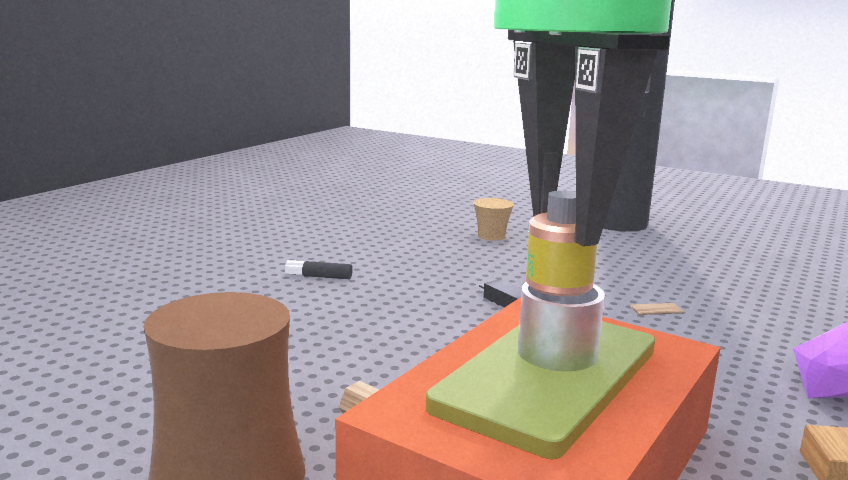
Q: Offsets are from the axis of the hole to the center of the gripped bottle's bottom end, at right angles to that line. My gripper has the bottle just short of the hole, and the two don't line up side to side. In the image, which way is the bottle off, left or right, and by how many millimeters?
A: Left, 2.0 mm
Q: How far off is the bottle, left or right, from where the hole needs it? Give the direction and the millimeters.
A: 2.0 mm left
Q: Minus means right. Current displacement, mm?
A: 2.0 mm
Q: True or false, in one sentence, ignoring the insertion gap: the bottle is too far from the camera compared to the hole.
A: True, it is too far from the camera.
